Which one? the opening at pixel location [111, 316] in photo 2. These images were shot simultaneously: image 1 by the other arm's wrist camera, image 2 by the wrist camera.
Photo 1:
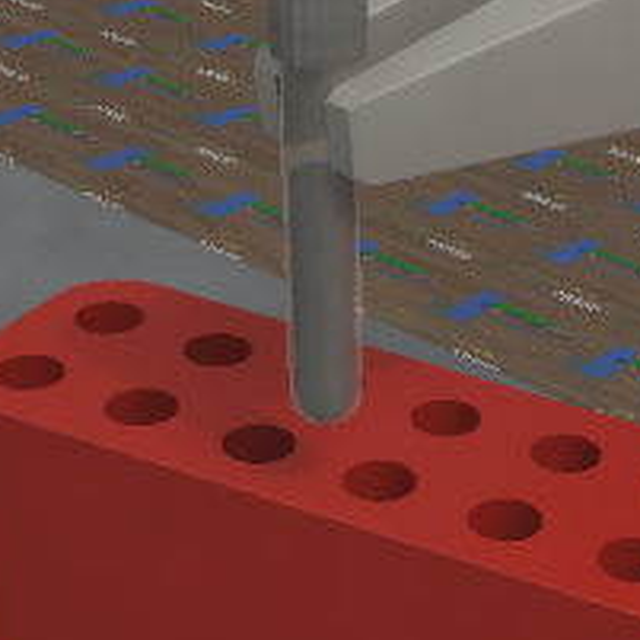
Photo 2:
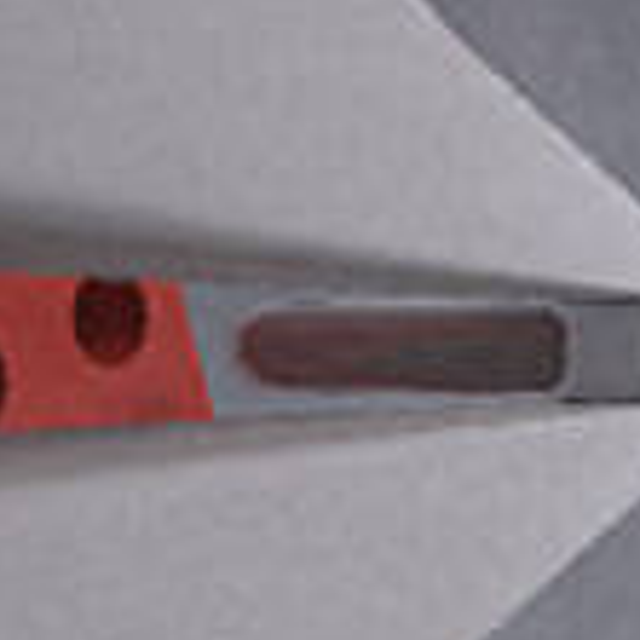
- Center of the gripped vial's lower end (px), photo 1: [326, 421]
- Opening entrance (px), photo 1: [379, 480]
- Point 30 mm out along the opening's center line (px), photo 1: [380, 269]
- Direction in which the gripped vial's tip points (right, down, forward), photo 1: [-0.10, 0.84, 0.54]
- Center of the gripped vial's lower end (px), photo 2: [241, 347]
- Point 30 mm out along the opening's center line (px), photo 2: [381, 313]
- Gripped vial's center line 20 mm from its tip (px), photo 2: [421, 349]
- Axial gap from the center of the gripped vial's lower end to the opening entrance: 10 mm
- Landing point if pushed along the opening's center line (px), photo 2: [158, 347]
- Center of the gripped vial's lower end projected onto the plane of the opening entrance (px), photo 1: [327, 488]

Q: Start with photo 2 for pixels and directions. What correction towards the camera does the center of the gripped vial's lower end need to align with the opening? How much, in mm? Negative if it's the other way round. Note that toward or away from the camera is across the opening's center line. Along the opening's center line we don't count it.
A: 6

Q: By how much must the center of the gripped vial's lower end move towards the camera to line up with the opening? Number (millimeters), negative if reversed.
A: 6

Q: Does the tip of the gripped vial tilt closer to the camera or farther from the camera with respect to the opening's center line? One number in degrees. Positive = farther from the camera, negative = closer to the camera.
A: 0

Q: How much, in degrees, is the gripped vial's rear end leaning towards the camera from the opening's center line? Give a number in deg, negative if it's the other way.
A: 0

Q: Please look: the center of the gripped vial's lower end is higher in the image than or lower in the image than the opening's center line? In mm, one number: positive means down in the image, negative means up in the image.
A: 3

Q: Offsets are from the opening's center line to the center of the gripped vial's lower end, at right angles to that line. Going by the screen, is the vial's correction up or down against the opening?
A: The correction is up on the screen.
